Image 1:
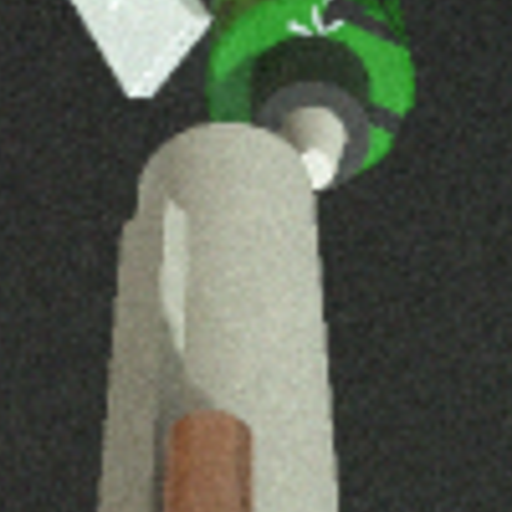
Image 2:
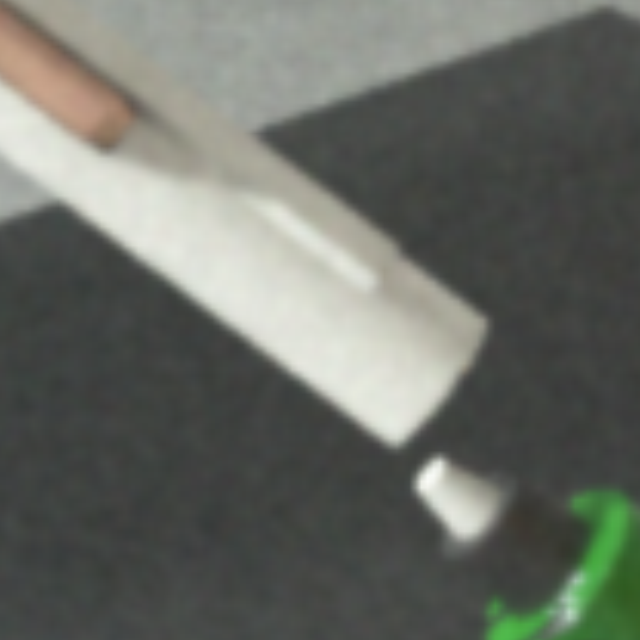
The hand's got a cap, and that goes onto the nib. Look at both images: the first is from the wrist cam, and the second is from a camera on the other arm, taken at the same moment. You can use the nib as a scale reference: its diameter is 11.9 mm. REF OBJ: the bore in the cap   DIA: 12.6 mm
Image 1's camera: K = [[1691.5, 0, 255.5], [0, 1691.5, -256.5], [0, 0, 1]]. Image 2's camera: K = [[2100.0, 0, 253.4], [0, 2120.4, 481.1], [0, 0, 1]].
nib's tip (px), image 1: [313, 170]
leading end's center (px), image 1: [225, 193]
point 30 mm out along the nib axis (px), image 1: [323, 375]
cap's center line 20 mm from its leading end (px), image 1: [226, 367]
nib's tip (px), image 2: [430, 475]
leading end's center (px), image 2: [440, 384]
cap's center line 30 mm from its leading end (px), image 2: [185, 192]
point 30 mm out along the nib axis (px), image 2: [186, 286]
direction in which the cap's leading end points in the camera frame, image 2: [0.80, 0.59, 0.10]
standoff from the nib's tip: 5 mm
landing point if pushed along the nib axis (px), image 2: [480, 415]
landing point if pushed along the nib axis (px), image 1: [227, 165]

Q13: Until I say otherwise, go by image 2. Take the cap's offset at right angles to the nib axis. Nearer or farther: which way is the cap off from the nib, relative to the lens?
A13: Nearer

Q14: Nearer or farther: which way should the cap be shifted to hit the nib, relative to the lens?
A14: Farther

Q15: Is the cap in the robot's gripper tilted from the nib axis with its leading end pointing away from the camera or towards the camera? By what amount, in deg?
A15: towards, 9°

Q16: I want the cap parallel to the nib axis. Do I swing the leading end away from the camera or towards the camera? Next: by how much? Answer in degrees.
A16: away, 9°
